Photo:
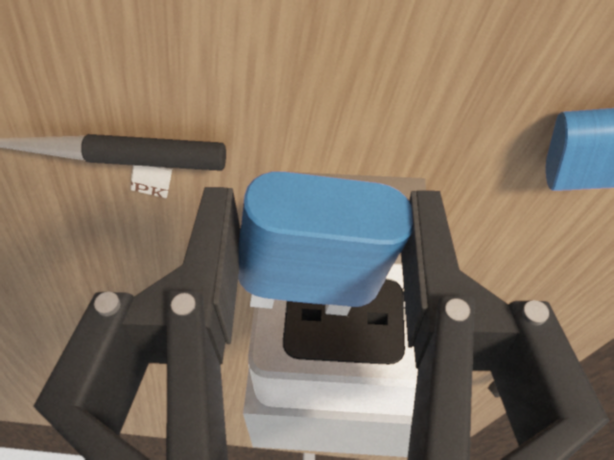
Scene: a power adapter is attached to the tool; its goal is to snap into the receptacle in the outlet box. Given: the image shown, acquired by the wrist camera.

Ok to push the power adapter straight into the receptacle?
No. Swing the power adapter's back end 9° to the left, pivoting on its tip. Turn it 2° clockwise, as seen from its back end. Shift the power adapter 14.3 mm to the right and 8.3 mm away from the viewer. Then slide it straight in.
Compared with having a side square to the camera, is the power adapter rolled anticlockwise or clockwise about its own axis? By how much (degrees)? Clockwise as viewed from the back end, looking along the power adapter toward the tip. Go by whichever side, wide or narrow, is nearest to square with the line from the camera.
14° anticlockwise
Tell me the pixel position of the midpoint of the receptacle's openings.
[344, 316]
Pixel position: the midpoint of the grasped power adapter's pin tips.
[298, 305]
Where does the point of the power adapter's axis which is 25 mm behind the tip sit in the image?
[312, 262]
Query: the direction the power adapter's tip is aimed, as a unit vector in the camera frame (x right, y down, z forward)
[-0.16, 0.55, 0.82]
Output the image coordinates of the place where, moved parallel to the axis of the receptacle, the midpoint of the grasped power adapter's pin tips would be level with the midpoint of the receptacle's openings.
[299, 337]
